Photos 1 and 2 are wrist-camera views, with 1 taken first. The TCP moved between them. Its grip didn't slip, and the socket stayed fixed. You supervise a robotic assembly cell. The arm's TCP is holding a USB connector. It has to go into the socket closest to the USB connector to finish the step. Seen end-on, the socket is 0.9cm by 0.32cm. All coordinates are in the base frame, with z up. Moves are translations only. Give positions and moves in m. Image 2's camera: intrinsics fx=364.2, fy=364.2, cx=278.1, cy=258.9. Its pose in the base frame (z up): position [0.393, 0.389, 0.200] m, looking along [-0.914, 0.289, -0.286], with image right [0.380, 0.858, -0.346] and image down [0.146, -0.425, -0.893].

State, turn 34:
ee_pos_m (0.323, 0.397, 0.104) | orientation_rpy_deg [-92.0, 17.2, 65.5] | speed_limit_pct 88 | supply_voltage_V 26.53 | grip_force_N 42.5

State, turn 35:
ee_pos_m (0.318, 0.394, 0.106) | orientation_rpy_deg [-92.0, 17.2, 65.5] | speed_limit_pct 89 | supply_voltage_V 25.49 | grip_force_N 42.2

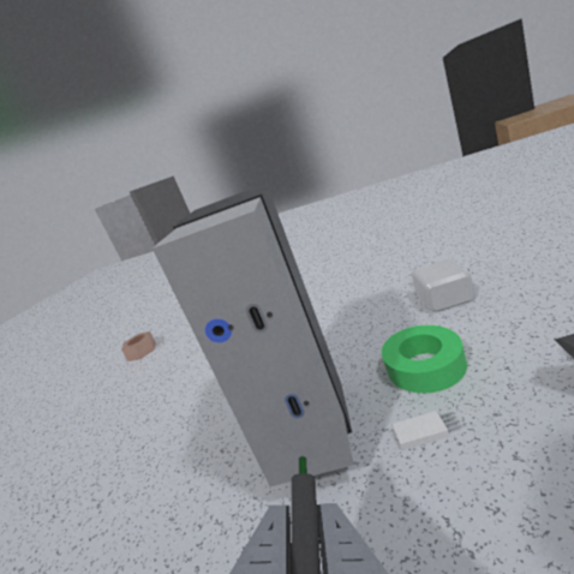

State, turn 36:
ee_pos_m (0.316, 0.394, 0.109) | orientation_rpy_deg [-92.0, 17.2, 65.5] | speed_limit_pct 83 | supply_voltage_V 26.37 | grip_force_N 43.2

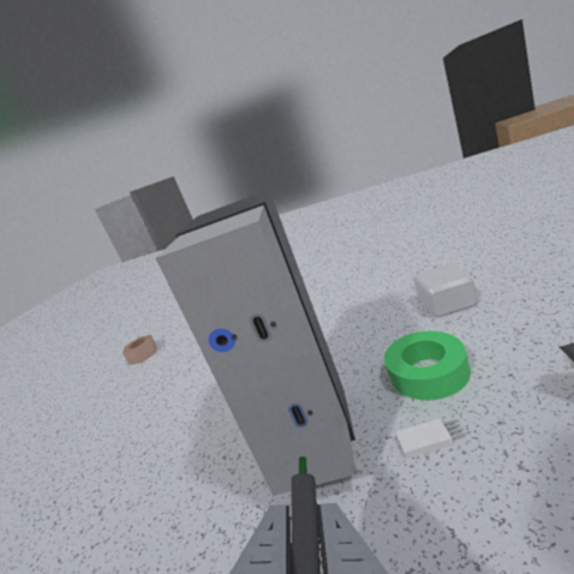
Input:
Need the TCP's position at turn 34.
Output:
(0.323, 0.397, 0.104)

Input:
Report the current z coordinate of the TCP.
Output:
0.109
